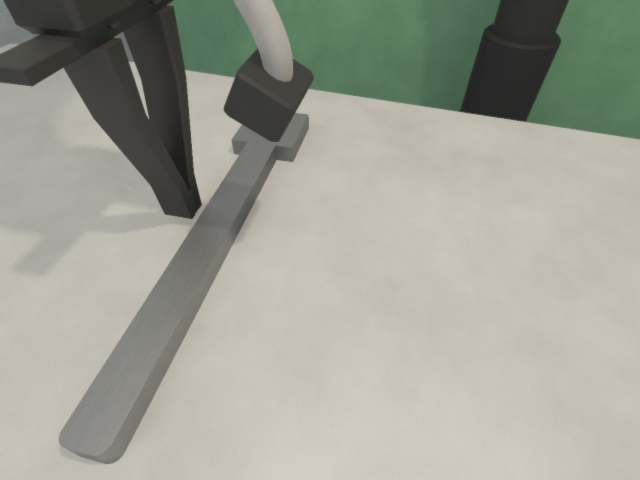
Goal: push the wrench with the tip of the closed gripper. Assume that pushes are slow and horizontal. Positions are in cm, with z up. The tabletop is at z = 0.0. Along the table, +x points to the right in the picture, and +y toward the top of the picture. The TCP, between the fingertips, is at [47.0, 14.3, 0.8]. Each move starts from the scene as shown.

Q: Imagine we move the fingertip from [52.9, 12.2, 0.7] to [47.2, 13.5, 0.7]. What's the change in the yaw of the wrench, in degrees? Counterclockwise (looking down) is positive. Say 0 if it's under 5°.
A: -19

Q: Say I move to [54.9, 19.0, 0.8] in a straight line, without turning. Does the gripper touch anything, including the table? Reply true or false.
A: true

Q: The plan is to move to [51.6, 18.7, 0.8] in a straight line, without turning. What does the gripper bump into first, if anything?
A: The wrench

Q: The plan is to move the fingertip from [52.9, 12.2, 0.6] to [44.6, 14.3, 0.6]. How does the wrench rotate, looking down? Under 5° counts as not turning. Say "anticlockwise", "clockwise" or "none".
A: clockwise

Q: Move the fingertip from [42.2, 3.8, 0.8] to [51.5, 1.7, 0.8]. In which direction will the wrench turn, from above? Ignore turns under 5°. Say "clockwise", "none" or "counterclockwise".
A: counterclockwise

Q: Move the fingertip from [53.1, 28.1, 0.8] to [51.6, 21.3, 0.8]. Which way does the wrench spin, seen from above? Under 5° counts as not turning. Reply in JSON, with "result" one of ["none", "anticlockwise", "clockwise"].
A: {"result": "none"}
